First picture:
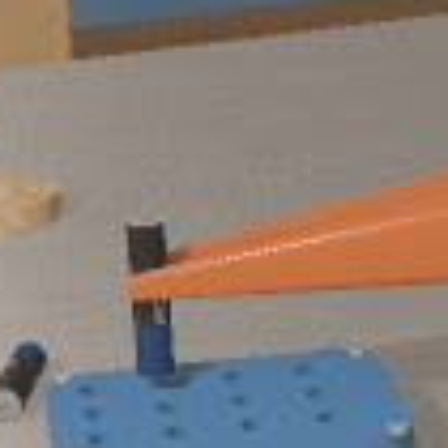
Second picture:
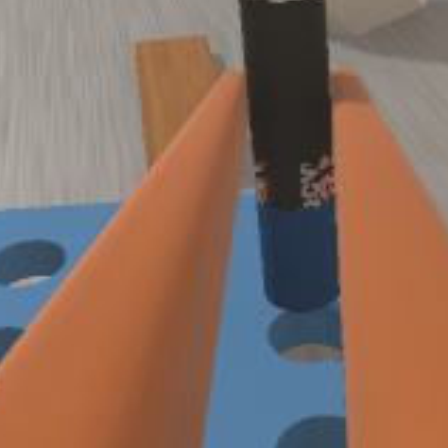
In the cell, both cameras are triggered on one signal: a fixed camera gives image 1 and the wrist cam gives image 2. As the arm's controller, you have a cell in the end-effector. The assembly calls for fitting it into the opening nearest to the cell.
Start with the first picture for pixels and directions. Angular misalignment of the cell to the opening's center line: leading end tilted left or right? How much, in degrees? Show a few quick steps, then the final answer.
Leading end at [156, 372]
30 mm back along its center line: [148, 269]
If it were straight, that would be at [148, 268]
The difference has a component of 0.3 px right
At about 3.64 px/mm, that's 0.3 / 3.64 = 0.1 mm
Its top leans asin(0.1 / 30) = 0° that way
So: 0°

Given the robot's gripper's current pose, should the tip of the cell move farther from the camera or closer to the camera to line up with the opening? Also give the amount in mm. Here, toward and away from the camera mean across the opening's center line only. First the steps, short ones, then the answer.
The first picture: leading end at [156, 372], opening at [172, 382]
The second picture: leading end at [303, 289], opening at [311, 332]
Let g be the gap along the axis, d the offset away from the first picture's camera, and s the offset to the right in the first picture
s ≈ -4.2 mm
In the first picture it looks 3.2 mm out along the axis: 0.95 g + 0.32 d = 3.2
In the second picture it looks -0.9 mm across the axis (right is positive): 1.0 d = -0.9
Solving: g = 3.7 mm, d = -0.9 mm
So: 0.9 mm farther

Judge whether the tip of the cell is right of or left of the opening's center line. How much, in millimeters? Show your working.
Leading end at [156, 372], opening at [172, 382]
Gap along the axis ≈ 3.7 mm
Pushed straight in, it lands at [157, 384]
Its miss has a component of 15.1 px left
Scale that way ≈ 3.59 px/mm
Offset = 15.1 / 3.59 = 4.2 mm
So: 4.2 mm left

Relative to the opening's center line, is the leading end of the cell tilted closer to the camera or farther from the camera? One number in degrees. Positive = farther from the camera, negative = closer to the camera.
2
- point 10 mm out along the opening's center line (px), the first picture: [169, 348]
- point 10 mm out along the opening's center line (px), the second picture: [309, 267]
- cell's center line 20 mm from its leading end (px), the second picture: [293, 158]
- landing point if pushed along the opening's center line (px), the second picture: [304, 312]
